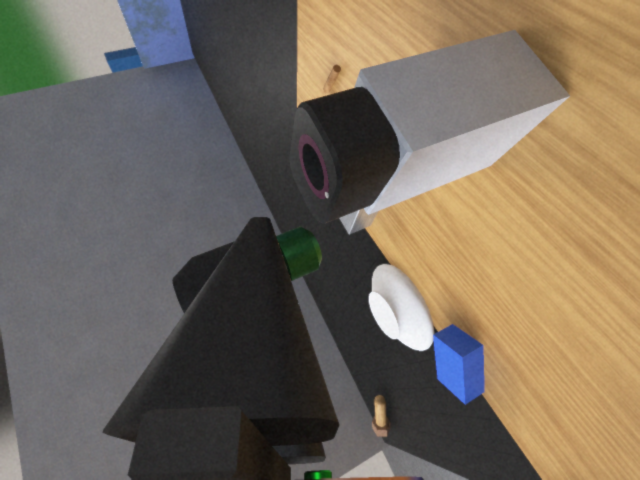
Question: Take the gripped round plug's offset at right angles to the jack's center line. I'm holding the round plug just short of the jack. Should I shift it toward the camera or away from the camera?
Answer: I should shift it toward the camera.
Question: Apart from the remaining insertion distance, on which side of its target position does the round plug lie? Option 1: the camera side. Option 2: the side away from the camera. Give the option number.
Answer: 2
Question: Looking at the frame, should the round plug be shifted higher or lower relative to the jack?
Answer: Higher
